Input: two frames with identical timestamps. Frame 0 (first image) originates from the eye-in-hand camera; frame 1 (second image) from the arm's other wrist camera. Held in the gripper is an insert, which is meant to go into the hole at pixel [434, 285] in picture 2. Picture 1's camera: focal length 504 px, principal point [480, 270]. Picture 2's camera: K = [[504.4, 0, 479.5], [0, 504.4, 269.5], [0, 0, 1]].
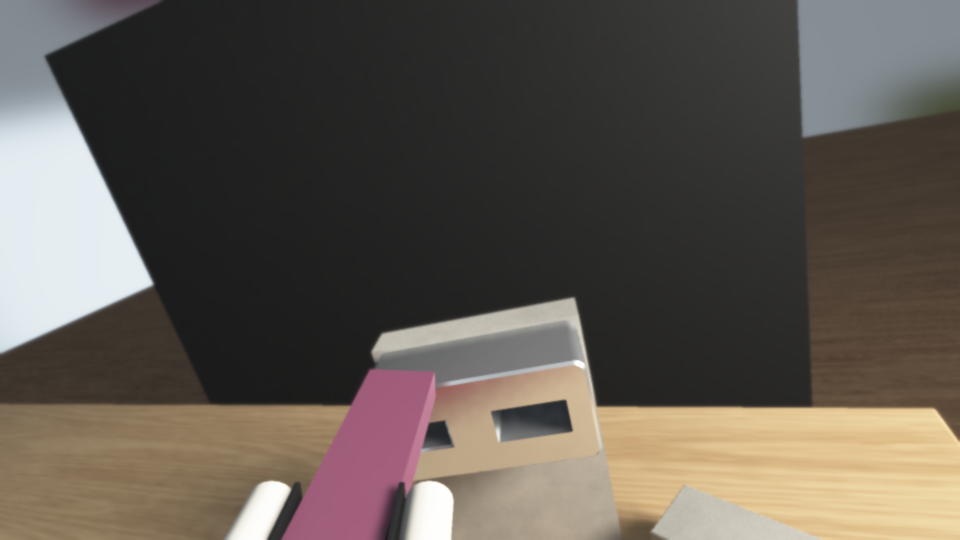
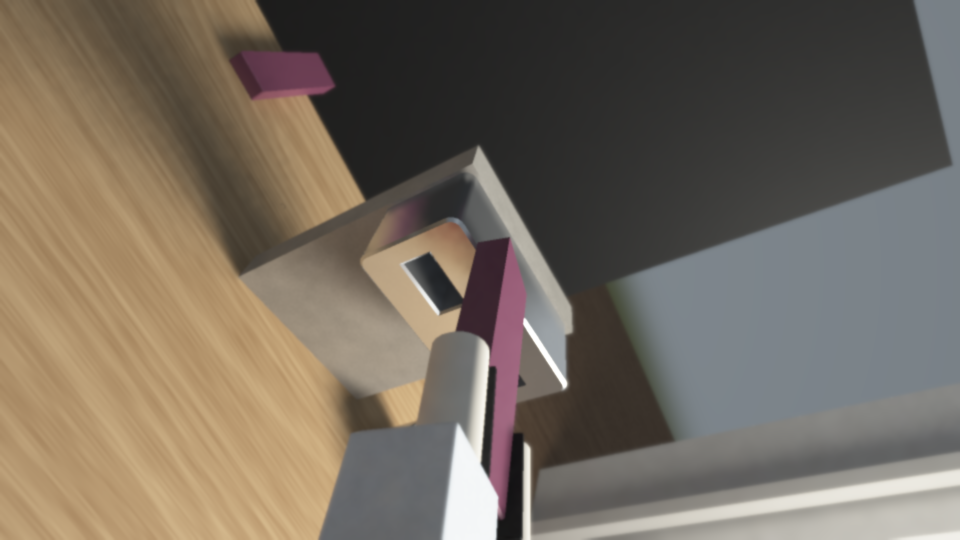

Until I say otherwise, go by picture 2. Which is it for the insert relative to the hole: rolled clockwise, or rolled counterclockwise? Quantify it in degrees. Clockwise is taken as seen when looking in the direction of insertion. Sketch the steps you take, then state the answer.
Across its tip, its midline runs from [489, 269] to [516, 265]
Matched to the hole, that would run from [490, 272] to [515, 263]
So it's rolled about 14° clockwise
Answer: 14° clockwise

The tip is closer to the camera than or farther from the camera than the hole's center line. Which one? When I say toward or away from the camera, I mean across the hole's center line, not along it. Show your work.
Picture 2: tip at [503, 267], hole at [434, 285]
Picture 1: tip at [403, 382], hole at [418, 438]
Let g be the gap along the axis, d the offset away from picture 2's camera, and s the offset to the right in picture 2
s ≈ 20.5 mm
In picture 2 it looks -11.7 mm out along the axis: 0.64 g + 0.77 d - 0.07 s = -11.7
In picture 1 it looks -10.7 mm across the axis (right is positive): 0.98 d + 0.2 s = -10.7
Solving: g = 2.1 mm, d = -15.1 mm
Answer: Closer

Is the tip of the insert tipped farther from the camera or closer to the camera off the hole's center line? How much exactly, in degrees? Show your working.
If it were straight, the insert would be seen about 36° from end-on
It's seen about 36° from end-on
Its rear end leans 36 - 36 = 0°
Answer: 0°

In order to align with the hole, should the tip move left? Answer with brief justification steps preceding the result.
Tip at [503, 267], hole at [434, 285]
Gap along the axis ≈ 2.1 mm
Pushed straight in, it lands at [503, 264]
Its miss has a component of 62.5 px right
Scale that way ≈ 3.04 px/mm
Offset = 62.5 / 3.04 = 20.6 mm
Answer: Yes

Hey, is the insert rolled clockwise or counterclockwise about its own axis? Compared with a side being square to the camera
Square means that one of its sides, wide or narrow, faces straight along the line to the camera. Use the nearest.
Counterclockwise
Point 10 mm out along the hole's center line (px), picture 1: [413, 457]
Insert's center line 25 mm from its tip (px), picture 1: [385, 428]
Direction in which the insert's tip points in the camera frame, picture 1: [0.08, -0.35, 0.93]
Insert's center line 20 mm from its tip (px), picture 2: [496, 308]
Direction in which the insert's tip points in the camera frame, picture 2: [0.13, -0.59, 0.80]
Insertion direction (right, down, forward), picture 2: [0.12, -0.58, 0.80]
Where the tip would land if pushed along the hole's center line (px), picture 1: [404, 379]

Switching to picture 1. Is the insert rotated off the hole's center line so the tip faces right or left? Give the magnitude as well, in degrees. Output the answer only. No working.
1° left
